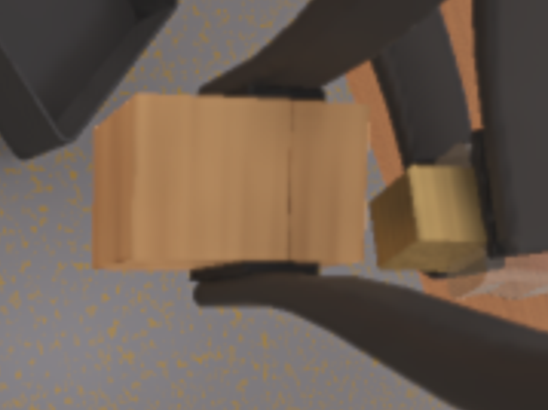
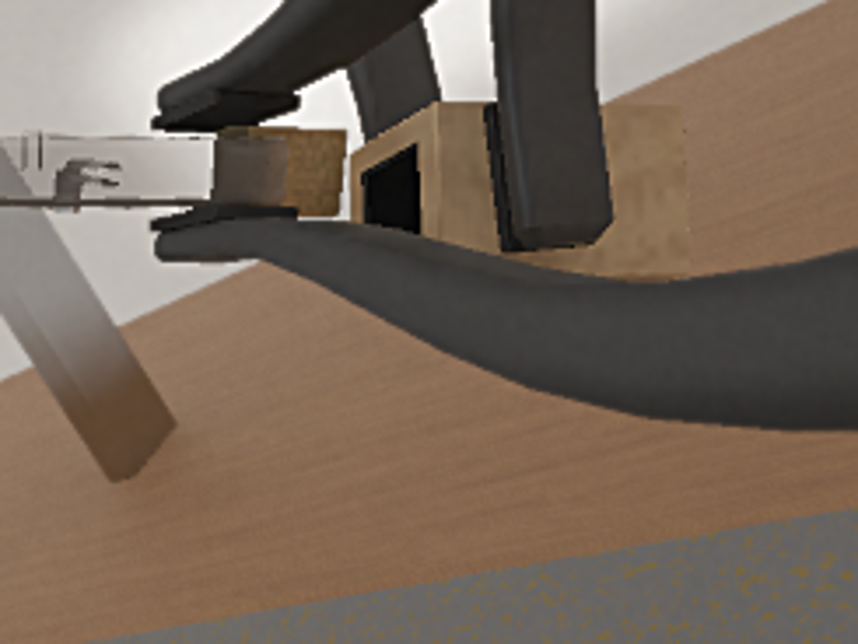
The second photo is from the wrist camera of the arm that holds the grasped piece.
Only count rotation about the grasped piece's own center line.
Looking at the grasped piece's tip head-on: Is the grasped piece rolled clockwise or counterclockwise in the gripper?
Counterclockwise
